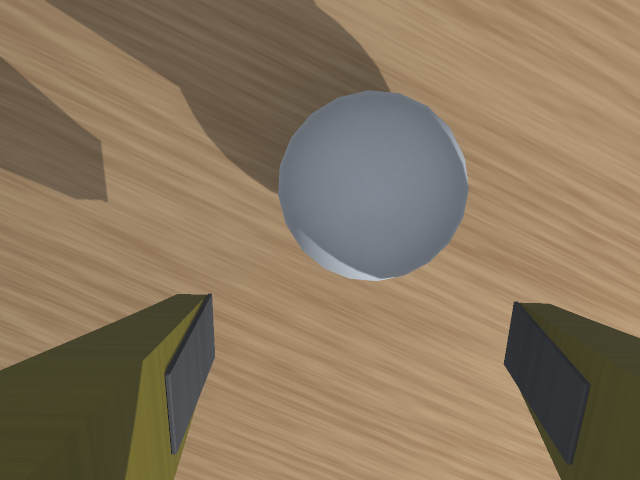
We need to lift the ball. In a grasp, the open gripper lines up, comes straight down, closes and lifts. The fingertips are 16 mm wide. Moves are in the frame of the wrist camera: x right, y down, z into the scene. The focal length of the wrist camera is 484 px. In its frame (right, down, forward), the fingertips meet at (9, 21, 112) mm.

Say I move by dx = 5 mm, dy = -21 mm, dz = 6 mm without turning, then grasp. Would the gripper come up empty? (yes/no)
no

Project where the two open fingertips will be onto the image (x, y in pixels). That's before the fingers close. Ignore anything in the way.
(240, 234) and (520, 241)

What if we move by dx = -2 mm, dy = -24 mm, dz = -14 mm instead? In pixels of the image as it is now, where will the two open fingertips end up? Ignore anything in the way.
(191, 218) and (526, 227)

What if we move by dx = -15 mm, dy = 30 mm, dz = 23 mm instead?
(178, 419) and (423, 425)
